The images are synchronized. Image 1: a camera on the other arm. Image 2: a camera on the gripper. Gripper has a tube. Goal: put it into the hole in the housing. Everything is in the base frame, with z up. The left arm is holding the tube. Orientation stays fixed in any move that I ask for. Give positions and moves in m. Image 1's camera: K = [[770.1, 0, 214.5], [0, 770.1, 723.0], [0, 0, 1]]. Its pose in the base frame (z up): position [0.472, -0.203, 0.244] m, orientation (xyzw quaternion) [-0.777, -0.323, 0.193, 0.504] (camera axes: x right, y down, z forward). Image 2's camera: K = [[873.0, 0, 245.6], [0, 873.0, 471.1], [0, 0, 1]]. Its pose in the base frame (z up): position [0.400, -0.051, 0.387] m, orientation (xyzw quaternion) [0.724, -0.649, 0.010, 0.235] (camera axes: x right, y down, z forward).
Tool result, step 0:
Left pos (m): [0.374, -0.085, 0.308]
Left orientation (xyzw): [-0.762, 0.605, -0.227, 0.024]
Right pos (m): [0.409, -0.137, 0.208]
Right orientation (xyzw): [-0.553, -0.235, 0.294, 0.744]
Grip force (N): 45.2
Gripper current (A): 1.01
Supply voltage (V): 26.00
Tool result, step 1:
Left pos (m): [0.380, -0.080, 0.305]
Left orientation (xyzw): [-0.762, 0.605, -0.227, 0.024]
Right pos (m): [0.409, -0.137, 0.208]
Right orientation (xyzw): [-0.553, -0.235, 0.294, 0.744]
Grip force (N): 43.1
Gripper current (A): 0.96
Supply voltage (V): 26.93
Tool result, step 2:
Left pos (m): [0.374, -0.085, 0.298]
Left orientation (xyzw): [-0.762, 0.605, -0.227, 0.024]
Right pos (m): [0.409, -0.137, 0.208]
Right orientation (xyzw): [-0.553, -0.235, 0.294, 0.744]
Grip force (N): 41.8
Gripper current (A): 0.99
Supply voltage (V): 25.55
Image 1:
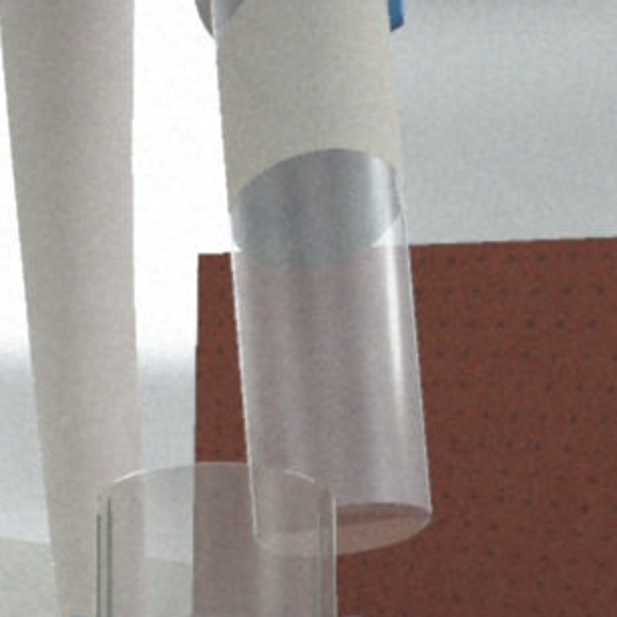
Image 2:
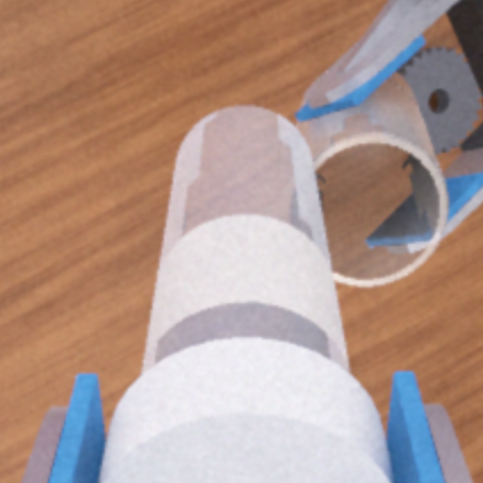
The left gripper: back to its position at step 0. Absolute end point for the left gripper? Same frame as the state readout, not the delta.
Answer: [0.374, -0.085, 0.308]
